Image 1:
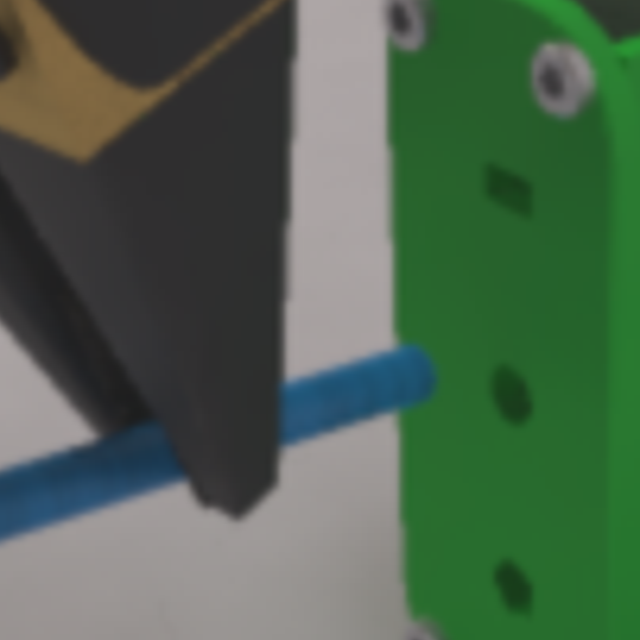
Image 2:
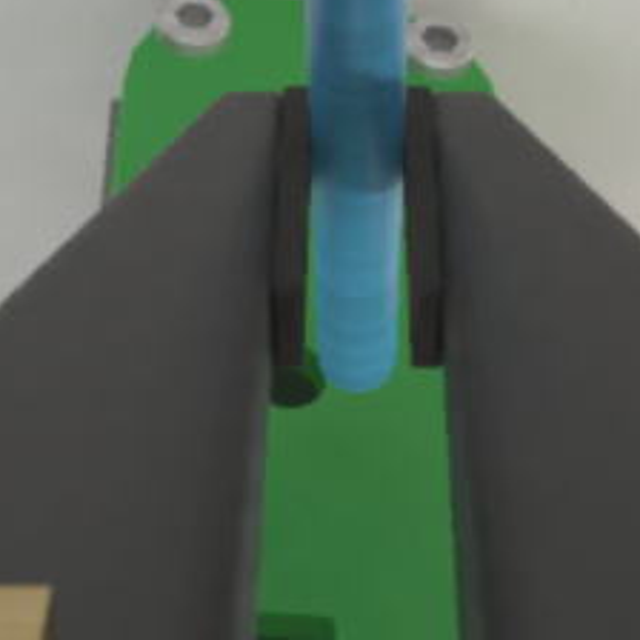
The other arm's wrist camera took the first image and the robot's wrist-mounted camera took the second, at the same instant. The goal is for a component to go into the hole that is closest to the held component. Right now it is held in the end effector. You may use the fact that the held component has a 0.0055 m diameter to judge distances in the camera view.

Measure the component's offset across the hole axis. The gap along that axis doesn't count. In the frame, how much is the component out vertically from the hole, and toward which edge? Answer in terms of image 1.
5.0 mm, toward the top edge
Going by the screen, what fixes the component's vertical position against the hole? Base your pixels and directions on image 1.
Bring it lower
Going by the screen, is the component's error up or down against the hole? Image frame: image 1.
The error is up on the screen.
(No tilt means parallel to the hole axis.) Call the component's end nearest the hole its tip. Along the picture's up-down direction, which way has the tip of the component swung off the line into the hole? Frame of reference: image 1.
Downward
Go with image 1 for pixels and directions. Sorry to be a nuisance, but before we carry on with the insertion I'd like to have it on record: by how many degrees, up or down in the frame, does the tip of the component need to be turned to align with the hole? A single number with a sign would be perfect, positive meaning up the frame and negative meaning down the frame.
+2°
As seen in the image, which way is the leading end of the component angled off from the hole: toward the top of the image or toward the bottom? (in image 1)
bottom
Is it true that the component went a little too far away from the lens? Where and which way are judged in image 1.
Yes
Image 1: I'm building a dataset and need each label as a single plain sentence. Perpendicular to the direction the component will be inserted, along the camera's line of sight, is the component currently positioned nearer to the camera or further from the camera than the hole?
It is positioned further from the camera.
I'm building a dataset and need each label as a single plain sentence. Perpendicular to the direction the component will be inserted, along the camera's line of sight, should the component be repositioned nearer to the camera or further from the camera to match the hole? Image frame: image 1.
It should be repositioned nearer to the camera.
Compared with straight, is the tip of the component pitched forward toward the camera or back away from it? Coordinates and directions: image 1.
The tip is pitched back away from the camera.
